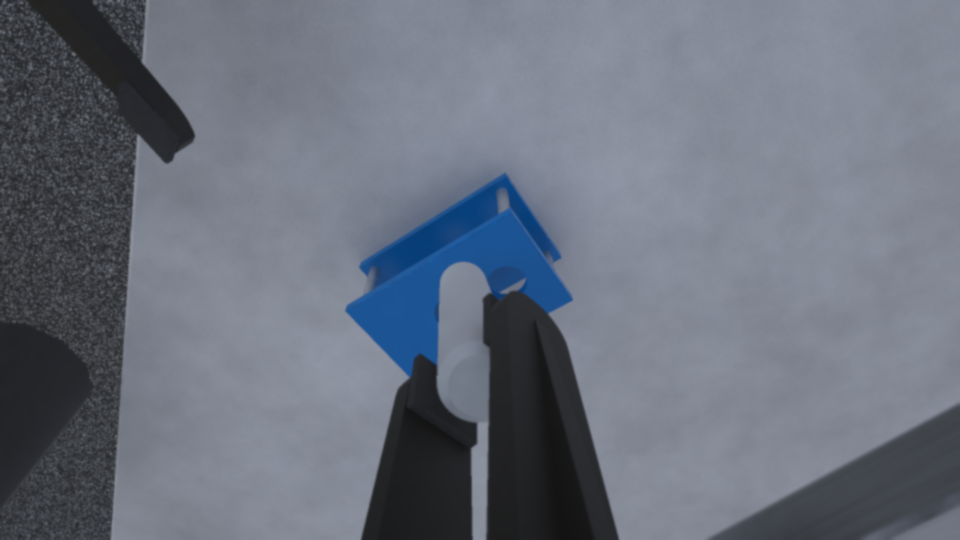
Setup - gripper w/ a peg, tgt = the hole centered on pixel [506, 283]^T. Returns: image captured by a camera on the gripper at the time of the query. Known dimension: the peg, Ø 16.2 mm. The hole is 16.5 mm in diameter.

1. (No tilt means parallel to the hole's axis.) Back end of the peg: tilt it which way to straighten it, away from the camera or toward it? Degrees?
Away from the camera, 21°
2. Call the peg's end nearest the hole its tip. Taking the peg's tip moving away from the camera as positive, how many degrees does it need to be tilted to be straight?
-21°
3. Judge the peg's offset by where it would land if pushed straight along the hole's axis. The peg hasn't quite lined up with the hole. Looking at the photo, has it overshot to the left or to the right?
It has overshot to the left.
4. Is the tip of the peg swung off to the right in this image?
No.
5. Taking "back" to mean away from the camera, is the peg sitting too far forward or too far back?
too far forward
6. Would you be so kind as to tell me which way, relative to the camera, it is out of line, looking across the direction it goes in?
Toward the camera
